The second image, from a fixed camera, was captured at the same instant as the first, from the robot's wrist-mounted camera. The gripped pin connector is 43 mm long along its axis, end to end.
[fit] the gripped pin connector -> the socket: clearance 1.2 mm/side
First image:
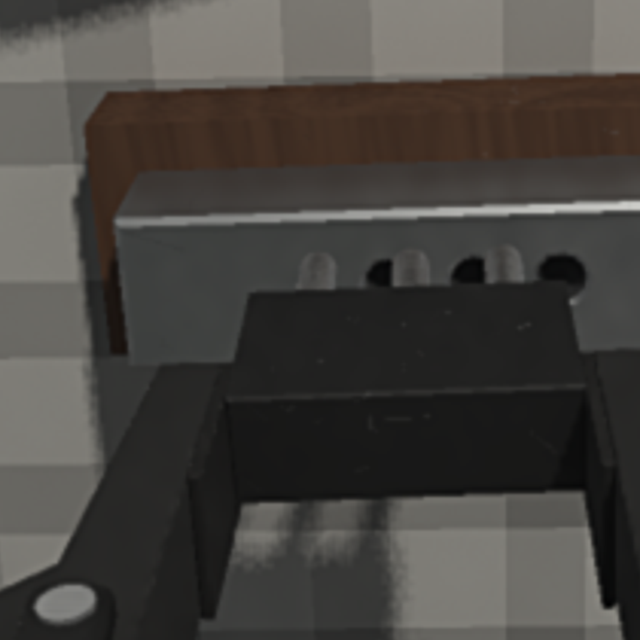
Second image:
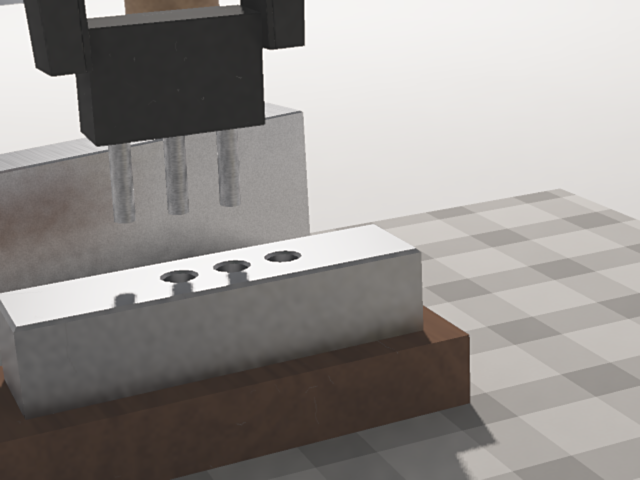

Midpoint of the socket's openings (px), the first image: (475, 282)
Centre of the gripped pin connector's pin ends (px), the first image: (410, 264)
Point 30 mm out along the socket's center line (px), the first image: (480, 386)
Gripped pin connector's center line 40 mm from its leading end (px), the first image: (408, 433)
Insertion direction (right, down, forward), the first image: [0.01, -0.33, 0.95]
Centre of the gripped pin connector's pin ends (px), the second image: (178, 211)
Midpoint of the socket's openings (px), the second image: (231, 266)
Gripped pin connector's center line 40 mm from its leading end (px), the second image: (167, 28)
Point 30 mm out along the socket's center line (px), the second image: (221, 131)
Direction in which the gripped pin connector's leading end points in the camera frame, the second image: [0.02, 0.94, 0.34]
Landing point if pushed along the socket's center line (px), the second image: (183, 262)
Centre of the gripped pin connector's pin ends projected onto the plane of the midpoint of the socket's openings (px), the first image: (412, 230)
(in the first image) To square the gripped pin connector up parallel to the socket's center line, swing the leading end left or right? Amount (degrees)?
Right, 1°
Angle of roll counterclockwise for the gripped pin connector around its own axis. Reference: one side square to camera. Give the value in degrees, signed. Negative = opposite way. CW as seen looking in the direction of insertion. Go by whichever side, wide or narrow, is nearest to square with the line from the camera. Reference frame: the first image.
3
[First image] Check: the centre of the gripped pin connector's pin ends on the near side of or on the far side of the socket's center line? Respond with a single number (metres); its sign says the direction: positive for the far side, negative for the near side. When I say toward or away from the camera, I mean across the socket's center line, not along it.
-0.008
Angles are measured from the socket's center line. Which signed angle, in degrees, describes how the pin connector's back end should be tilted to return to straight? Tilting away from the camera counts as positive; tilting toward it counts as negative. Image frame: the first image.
-2°
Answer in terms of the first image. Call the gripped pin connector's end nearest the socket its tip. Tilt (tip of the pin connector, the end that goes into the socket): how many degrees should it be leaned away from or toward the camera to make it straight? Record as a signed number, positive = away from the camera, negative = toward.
2°
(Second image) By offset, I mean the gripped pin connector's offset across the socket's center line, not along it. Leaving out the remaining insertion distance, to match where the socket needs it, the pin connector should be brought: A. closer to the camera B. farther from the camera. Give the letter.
A
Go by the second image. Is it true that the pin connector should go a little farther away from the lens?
No
